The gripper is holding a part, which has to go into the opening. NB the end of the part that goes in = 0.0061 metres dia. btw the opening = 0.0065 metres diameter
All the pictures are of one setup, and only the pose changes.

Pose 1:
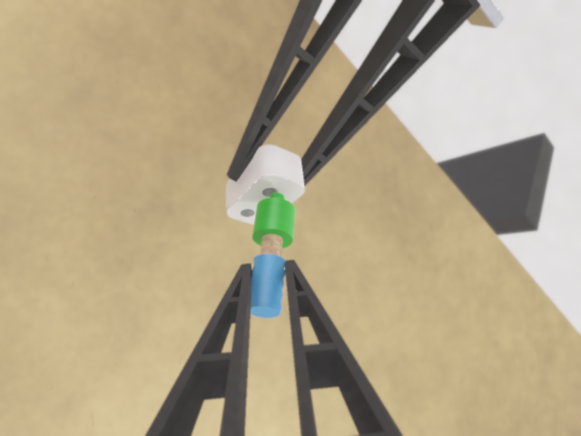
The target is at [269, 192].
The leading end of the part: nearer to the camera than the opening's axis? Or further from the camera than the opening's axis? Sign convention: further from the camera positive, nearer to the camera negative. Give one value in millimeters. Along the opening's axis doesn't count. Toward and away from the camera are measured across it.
+0.2
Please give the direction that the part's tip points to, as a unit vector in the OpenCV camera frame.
[0.07, -0.83, 0.55]

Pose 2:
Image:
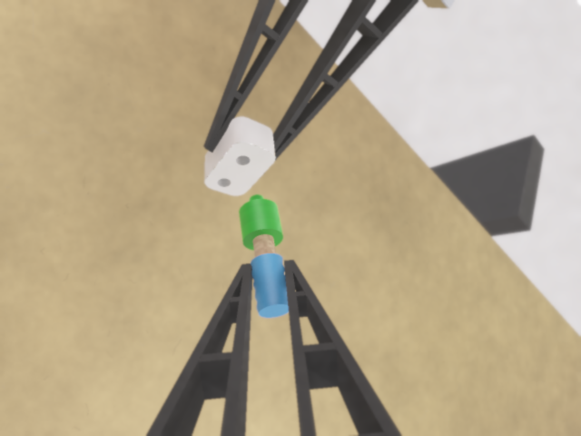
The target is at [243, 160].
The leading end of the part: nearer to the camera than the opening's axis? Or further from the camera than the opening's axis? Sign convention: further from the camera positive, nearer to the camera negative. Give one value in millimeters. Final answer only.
-2.6
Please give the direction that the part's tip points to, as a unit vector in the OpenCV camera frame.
[-0.18, -0.81, 0.56]

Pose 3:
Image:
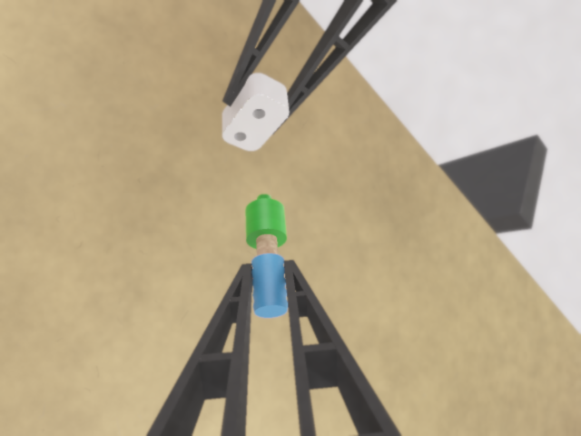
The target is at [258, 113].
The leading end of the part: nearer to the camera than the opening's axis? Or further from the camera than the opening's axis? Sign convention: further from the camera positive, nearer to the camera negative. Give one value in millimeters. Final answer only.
0.0
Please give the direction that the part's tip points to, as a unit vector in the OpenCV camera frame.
[-0.09, -0.82, 0.57]

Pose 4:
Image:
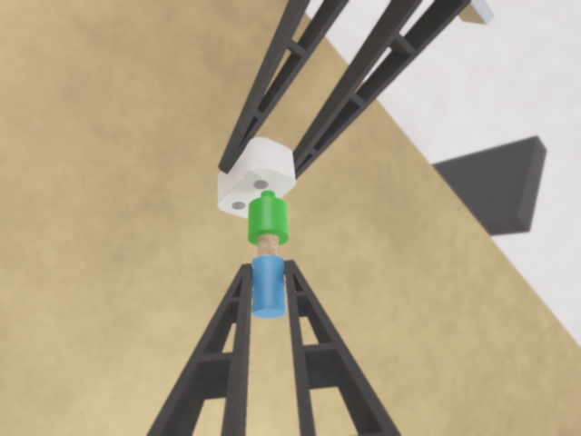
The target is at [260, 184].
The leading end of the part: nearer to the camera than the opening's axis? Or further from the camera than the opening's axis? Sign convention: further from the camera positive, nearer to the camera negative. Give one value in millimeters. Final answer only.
-0.6
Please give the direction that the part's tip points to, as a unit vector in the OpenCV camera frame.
[-0.04, -0.87, 0.49]

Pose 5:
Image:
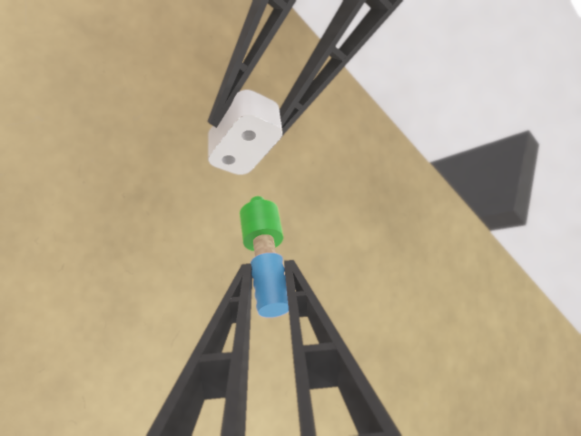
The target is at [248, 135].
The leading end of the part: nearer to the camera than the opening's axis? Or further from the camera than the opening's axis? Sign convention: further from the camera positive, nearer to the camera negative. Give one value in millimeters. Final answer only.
+10.4
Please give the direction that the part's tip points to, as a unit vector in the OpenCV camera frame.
[-0.18, -0.79, 0.59]

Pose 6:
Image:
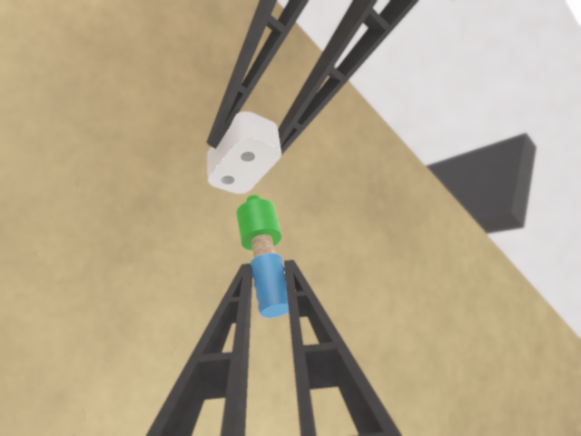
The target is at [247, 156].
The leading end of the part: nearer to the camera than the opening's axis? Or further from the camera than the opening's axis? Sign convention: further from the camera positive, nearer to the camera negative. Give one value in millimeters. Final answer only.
+3.2
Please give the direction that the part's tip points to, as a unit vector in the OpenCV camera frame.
[-0.22, -0.80, 0.55]

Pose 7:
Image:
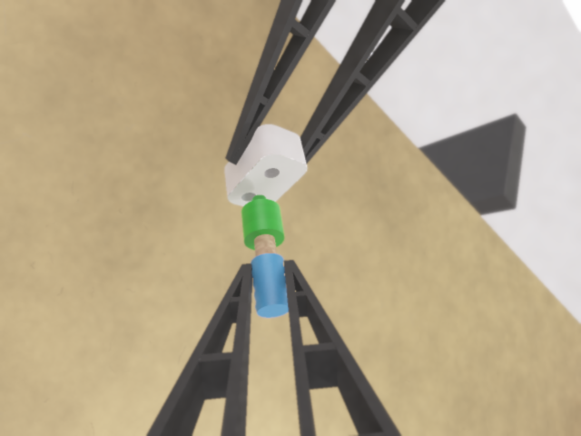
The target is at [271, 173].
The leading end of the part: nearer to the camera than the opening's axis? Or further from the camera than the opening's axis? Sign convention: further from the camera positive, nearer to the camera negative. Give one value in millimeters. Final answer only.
+9.2
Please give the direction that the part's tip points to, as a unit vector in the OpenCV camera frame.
[-0.15, -0.80, 0.57]

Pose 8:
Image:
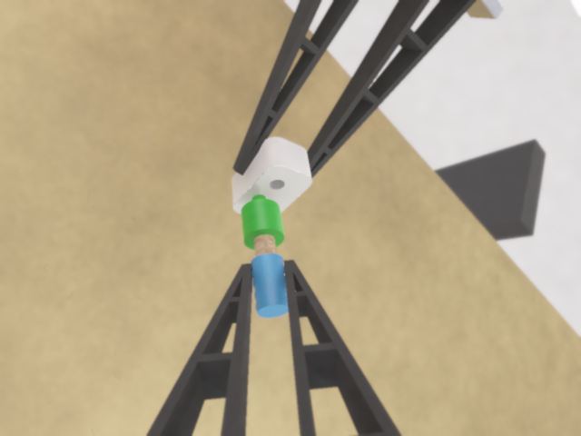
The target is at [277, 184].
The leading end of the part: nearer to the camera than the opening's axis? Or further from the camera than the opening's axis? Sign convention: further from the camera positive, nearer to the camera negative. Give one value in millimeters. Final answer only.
+4.3
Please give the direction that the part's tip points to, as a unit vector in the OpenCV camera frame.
[-0.15, -0.81, 0.57]
